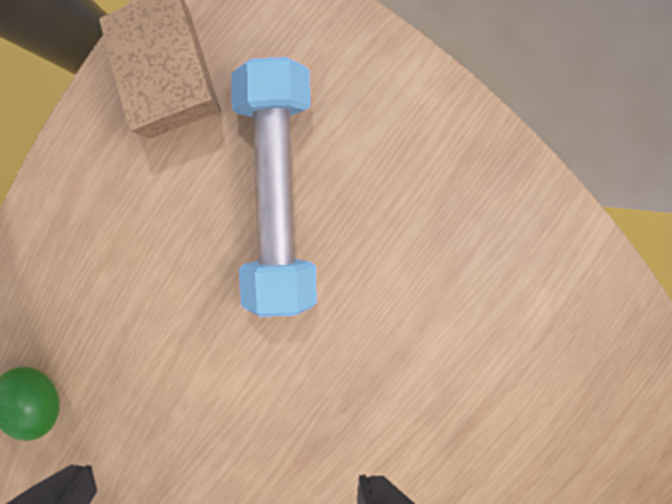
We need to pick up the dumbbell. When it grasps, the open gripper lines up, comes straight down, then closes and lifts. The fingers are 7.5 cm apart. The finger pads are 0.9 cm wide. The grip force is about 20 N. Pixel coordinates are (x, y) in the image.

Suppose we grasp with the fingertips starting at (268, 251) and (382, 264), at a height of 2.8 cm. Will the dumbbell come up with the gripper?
No.
